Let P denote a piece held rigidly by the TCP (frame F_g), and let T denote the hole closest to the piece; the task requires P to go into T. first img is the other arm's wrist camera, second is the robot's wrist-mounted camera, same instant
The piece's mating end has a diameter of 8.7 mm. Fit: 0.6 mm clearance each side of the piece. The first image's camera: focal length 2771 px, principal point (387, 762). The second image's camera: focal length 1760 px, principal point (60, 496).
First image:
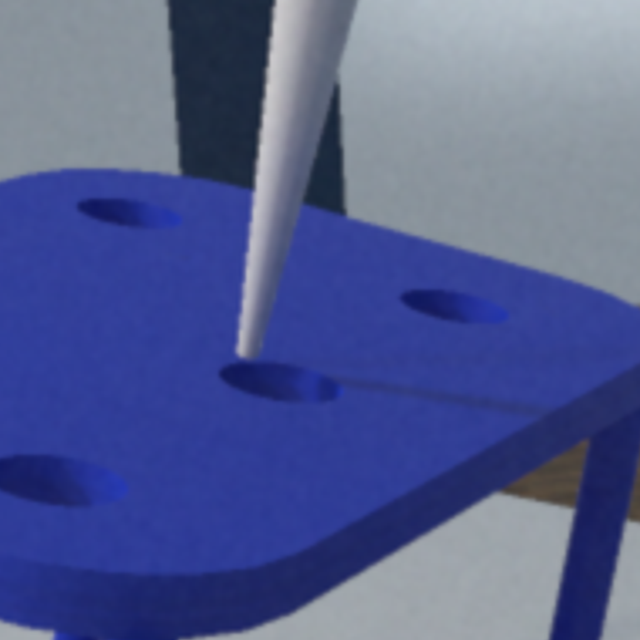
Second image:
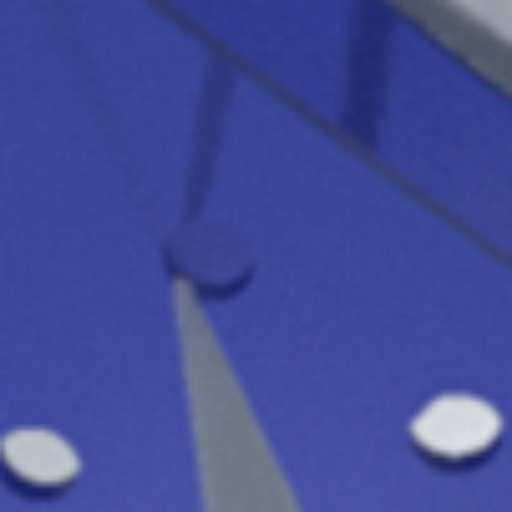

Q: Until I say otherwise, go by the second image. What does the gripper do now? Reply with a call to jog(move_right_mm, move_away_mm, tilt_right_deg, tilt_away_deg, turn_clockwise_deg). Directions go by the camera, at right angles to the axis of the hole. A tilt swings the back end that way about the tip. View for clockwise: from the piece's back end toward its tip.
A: jog(2.2, -2.9, -14, 3, 0)
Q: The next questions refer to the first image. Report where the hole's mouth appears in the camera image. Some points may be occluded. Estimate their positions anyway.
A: (281, 381)
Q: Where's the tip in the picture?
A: (248, 352)
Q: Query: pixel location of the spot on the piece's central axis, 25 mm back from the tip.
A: (304, 62)
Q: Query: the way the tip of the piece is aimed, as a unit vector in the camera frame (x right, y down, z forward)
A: [-0.19, 0.76, 0.62]
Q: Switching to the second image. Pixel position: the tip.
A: (181, 285)
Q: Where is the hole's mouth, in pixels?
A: (209, 260)
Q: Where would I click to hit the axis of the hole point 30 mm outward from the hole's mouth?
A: (174, 403)
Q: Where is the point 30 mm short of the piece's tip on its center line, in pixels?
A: (226, 432)
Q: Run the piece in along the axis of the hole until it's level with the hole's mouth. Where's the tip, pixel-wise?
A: (182, 279)
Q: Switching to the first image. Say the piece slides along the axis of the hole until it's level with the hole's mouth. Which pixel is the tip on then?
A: (246, 367)
